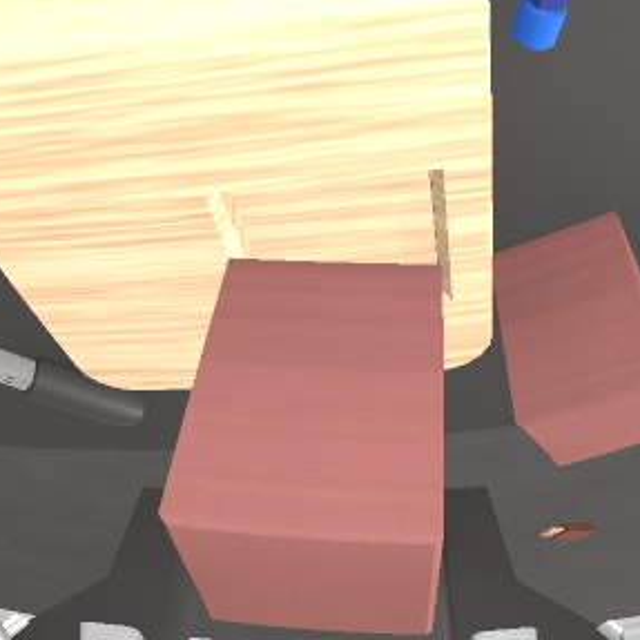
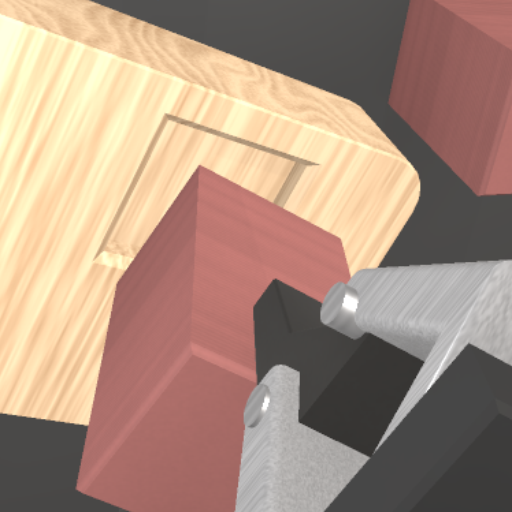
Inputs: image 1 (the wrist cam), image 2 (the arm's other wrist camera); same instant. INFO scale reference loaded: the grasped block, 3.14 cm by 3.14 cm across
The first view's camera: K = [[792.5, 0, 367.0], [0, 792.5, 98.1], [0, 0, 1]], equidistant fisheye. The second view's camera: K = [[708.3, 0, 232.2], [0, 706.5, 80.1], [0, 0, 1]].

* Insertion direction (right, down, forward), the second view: [-0.23, -0.41, 0.88]
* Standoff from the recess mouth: 14.3 mm
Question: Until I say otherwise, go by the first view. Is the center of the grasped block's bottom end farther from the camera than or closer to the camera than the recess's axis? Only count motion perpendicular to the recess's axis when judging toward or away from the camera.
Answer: Farther
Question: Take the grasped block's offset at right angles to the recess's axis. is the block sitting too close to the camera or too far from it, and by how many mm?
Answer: too far from the camera, 1.1 mm
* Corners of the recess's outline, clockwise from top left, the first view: (218, 201), (430, 178), (441, 296), (264, 313)
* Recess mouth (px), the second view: (208, 213)
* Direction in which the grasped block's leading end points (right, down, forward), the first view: [0.06, -0.52, 0.85]
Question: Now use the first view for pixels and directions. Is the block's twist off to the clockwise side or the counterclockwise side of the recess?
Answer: clockwise
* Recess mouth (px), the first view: (338, 253)
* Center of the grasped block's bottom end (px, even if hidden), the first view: (339, 329)
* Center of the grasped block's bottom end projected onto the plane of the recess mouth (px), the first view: (338, 257)
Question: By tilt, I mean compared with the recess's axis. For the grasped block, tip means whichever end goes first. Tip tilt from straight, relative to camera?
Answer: 11° away from the camera.
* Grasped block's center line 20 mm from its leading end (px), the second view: (228, 333)
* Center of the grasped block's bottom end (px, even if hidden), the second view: (227, 258)
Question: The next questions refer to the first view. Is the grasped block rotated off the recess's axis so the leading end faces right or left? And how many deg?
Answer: 6° right
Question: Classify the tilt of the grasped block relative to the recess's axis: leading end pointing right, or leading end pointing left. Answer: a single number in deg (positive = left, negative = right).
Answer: -6
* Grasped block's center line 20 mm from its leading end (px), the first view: (327, 431)
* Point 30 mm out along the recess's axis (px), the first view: (342, 415)
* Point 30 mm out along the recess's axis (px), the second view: (243, 312)
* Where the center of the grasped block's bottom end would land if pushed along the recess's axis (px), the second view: (212, 215)
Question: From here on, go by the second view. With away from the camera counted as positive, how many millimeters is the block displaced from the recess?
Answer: 0.9 mm
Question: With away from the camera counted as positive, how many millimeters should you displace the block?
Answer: -0.9 mm
